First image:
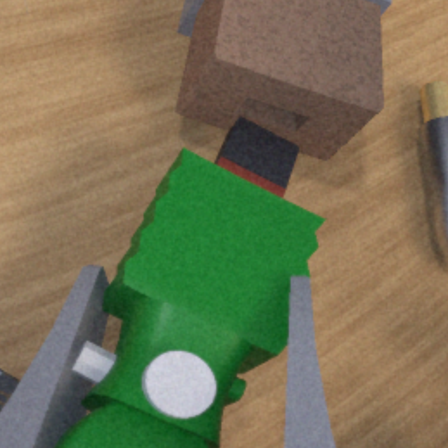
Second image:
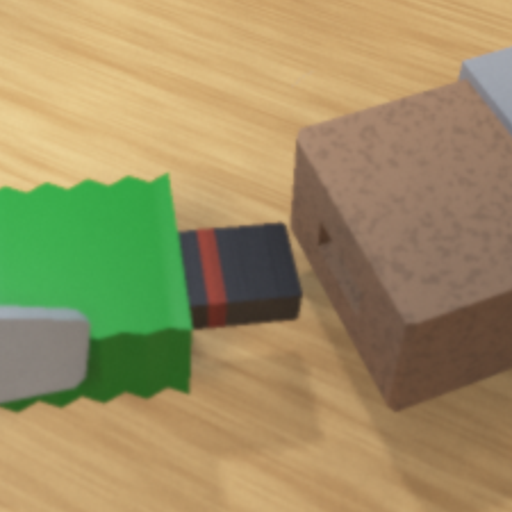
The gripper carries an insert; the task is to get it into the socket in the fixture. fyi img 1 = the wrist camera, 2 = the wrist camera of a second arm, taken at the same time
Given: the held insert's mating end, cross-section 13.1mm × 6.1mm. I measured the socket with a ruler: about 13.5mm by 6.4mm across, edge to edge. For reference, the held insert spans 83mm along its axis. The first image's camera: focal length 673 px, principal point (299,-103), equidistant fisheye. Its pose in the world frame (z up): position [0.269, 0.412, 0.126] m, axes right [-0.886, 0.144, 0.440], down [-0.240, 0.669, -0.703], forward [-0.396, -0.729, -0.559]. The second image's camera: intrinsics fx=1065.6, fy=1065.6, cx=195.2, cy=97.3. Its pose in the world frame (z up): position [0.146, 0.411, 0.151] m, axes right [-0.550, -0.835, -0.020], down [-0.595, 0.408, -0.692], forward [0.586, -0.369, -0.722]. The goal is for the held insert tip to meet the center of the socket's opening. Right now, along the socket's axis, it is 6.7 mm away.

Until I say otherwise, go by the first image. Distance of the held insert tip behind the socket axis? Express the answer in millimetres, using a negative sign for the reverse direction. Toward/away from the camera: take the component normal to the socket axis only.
-1

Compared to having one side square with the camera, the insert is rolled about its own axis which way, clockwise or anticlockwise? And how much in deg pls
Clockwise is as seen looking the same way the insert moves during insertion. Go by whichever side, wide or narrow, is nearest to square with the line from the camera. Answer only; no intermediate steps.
Clockwise, 11°

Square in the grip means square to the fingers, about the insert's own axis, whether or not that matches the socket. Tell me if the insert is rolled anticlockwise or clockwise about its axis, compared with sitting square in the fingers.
Clockwise

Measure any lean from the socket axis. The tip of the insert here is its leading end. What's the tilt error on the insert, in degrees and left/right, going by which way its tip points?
11° right

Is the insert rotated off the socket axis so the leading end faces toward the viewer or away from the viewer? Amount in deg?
Away, 7°

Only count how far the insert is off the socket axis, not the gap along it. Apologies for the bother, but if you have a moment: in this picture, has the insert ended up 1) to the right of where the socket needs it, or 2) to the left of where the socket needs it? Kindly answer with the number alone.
2
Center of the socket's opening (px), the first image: (272,115)
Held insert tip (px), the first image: (263,138)
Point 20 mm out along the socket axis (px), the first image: (263,202)
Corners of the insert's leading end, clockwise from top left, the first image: (241,115), (298,145), (285,160), (230,131)
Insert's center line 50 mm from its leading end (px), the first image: (171,369)
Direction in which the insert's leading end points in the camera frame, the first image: [0.24, -0.46, 0.85]
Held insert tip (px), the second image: (292,269)
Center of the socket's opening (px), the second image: (338,268)
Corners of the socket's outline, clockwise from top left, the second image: (320,220), (361,292), (357,317), (317,246)
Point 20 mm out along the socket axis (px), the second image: (211,310)
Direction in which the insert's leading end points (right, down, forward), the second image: [0.99, -0.07, 0.11]
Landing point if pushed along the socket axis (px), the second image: (334,256)
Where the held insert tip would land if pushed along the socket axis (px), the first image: (266,110)

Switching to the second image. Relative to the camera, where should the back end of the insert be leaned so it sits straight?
Toward the camera

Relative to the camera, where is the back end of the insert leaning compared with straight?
Away from the camera
